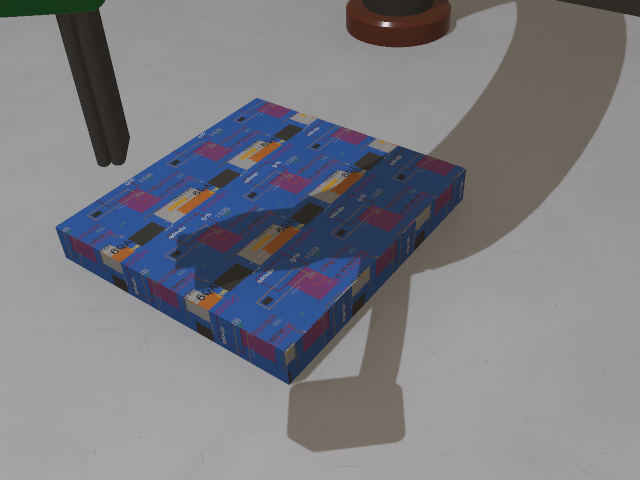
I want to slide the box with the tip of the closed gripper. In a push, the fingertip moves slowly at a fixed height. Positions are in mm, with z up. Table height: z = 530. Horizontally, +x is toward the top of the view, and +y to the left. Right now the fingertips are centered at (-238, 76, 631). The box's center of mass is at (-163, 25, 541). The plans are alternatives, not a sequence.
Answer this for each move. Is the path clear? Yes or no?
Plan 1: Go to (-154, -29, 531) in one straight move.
No
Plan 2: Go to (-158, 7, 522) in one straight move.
No
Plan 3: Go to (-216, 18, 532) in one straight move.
No
